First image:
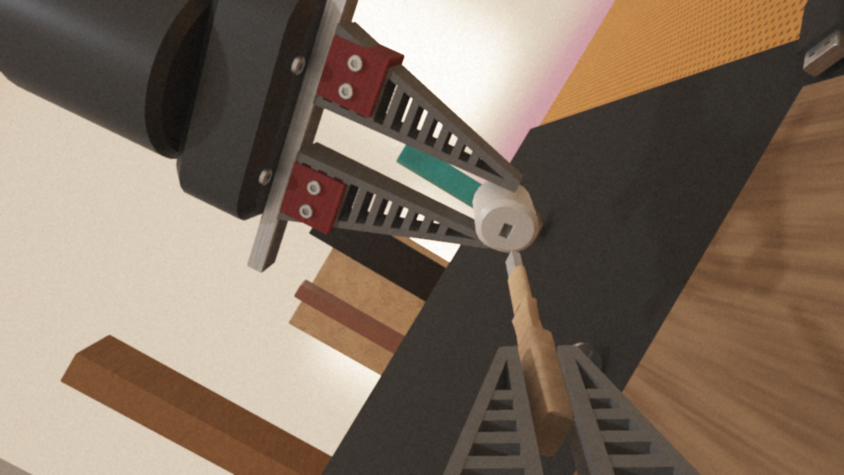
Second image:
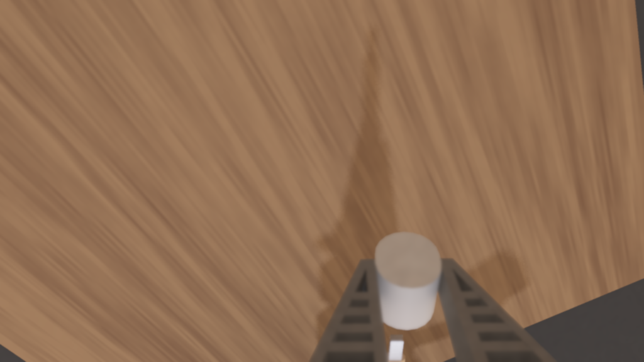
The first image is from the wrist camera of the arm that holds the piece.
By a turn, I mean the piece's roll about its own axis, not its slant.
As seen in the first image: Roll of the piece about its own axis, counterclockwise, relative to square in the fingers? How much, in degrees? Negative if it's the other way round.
-23
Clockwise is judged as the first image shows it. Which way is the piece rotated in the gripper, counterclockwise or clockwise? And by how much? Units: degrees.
23° clockwise
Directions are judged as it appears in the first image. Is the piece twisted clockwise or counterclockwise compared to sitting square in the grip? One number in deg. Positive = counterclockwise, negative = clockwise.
-23
